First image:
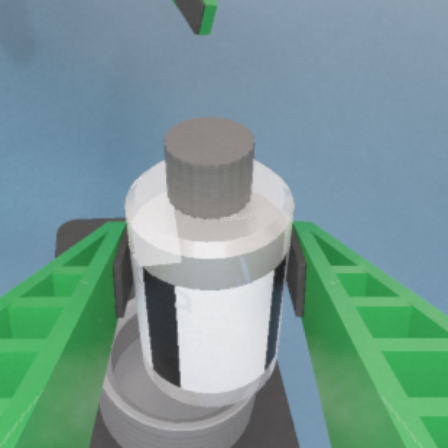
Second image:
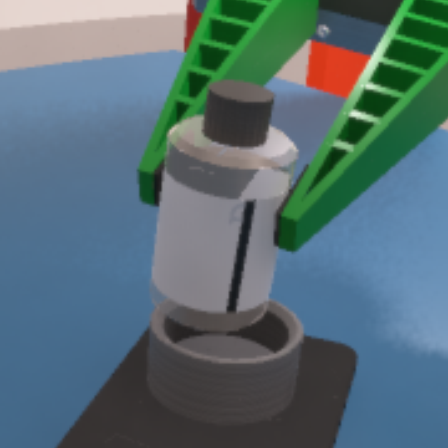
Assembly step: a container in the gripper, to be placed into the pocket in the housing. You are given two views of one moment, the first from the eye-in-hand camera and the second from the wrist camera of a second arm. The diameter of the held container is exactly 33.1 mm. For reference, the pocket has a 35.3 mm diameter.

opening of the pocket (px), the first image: [180, 350]
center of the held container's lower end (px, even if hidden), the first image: [209, 352]
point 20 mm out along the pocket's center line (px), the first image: [185, 301]
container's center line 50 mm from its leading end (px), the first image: [209, 193]
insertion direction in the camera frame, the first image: [-0.08, 0.73, 0.67]
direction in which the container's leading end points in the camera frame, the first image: [0.00, 0.77, 0.63]
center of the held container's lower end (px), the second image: [207, 302]
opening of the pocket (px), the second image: [227, 322]
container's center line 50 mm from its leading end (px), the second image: [234, 136]
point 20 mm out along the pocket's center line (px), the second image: [233, 256]
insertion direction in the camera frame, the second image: [-0.08, 0.87, 0.48]
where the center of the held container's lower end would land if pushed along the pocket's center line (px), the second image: [206, 312]
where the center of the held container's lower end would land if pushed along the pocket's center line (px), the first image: [208, 359]
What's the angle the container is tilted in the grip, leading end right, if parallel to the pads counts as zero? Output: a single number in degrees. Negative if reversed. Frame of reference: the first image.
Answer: 0.0
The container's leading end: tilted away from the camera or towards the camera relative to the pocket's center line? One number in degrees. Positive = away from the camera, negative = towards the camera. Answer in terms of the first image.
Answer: -2.8
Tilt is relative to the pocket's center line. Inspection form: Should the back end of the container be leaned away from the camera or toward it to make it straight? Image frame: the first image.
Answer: The back end should be leaned 2.8° toward the camera.
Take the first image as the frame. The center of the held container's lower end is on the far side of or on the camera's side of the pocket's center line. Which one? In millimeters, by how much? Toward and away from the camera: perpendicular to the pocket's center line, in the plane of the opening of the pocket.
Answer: camera's side, 2 mm
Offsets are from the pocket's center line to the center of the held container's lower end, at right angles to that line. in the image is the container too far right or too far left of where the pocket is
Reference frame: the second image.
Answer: too far left
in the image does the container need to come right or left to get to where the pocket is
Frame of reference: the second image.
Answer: right
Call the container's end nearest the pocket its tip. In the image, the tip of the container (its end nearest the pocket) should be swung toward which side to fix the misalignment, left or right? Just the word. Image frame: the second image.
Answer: right
